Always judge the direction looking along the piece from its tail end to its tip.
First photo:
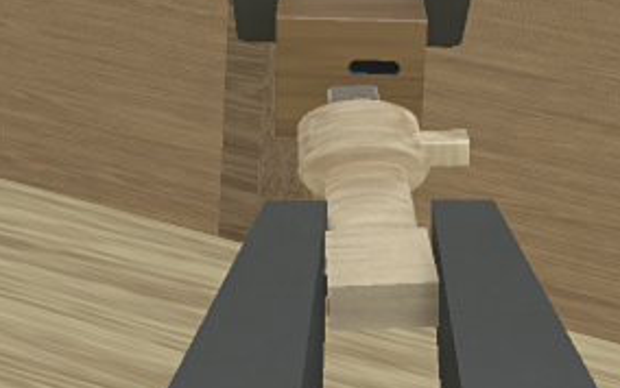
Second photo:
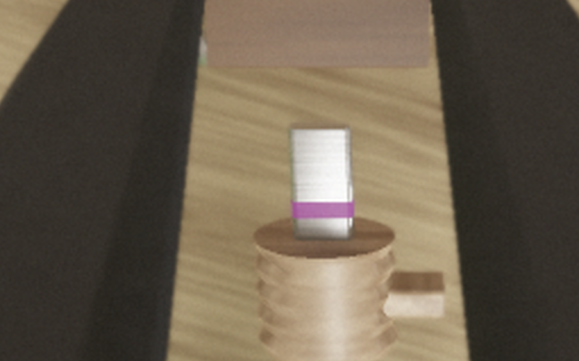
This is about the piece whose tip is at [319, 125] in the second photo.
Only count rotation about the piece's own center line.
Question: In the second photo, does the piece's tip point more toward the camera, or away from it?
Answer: toward
